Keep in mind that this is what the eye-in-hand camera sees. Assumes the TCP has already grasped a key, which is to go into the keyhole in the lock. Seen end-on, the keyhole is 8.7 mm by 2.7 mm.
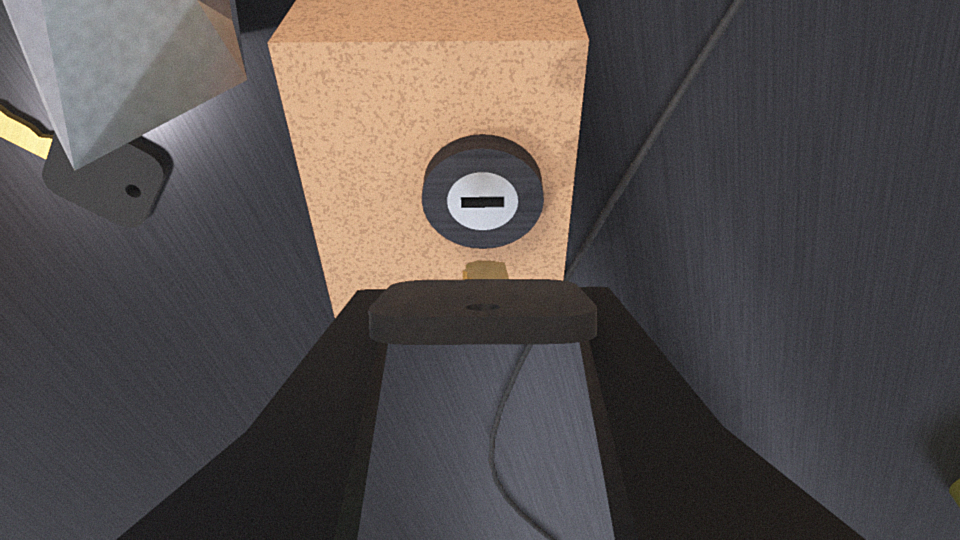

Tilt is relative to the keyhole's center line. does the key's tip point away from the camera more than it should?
yes
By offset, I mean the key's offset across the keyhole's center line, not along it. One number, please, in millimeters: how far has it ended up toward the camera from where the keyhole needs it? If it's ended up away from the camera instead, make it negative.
-6 mm
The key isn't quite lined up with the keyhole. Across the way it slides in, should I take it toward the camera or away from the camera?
toward
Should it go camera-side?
Yes.
